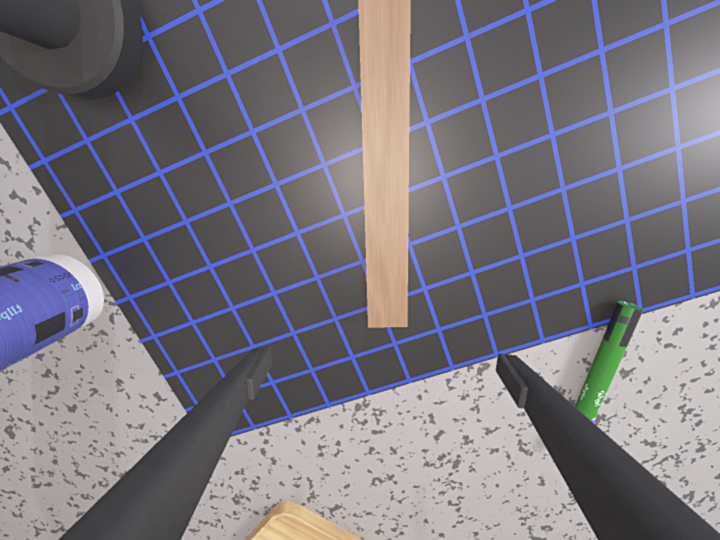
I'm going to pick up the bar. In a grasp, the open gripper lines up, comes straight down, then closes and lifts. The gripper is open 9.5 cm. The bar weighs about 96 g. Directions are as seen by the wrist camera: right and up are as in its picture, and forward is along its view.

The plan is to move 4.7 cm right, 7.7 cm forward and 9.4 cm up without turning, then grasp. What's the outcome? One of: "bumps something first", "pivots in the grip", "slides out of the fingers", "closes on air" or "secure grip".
bumps something first
